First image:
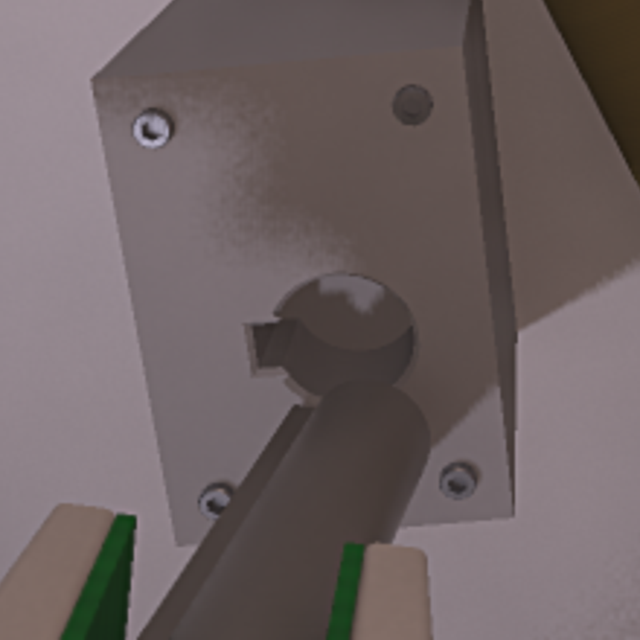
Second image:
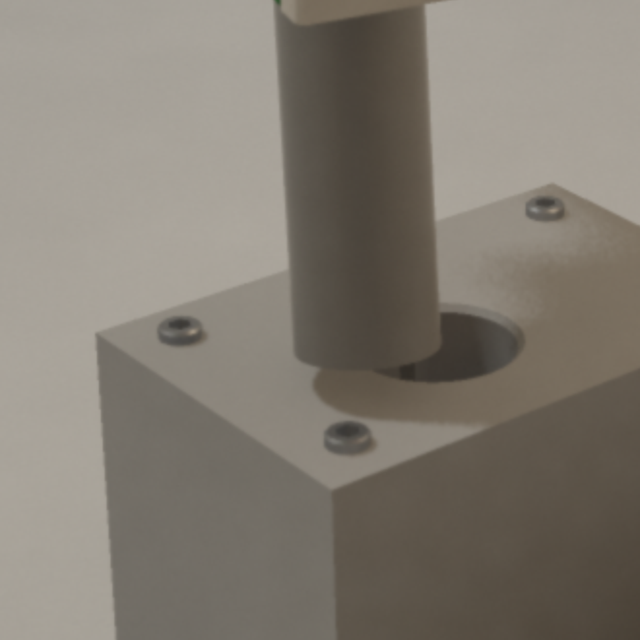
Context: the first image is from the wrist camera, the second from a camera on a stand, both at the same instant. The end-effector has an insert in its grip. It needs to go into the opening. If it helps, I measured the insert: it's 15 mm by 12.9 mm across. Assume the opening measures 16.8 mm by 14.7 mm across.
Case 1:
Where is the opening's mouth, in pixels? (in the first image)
[343, 342]
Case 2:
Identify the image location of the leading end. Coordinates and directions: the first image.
[370, 437]
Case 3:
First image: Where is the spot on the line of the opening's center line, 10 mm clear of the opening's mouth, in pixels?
[328, 396]
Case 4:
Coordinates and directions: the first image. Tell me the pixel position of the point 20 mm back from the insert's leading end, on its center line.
[306, 557]
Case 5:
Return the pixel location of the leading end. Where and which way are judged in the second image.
[367, 347]
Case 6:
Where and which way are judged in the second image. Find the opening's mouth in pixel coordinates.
[437, 341]
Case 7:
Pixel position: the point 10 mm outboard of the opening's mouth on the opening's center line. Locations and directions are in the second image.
[436, 242]
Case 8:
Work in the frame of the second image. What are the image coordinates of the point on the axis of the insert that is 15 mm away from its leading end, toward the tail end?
[358, 182]
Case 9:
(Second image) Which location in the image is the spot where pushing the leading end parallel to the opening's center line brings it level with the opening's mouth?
[368, 380]
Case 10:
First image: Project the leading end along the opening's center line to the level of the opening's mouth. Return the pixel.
[374, 418]
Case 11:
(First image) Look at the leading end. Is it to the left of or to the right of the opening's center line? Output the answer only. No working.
right
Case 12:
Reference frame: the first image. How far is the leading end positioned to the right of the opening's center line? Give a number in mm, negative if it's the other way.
5.0
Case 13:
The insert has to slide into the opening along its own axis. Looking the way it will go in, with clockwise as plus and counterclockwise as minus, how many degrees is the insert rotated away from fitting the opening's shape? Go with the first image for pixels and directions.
+14°
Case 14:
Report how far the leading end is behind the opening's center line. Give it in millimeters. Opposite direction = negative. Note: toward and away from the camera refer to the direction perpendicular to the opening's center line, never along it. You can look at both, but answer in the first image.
8.1
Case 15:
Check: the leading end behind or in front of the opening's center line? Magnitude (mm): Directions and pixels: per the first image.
behind, 8.1 mm
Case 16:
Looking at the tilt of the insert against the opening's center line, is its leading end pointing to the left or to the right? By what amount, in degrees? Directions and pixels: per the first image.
right, 10°
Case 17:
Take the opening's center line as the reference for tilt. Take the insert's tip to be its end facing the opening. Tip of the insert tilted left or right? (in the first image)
Right
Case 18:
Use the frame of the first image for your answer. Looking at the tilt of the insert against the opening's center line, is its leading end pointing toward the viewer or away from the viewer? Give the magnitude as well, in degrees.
away, 1°
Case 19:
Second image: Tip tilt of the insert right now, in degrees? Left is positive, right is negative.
-2°
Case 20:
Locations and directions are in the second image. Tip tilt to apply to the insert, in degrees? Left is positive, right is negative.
+2°
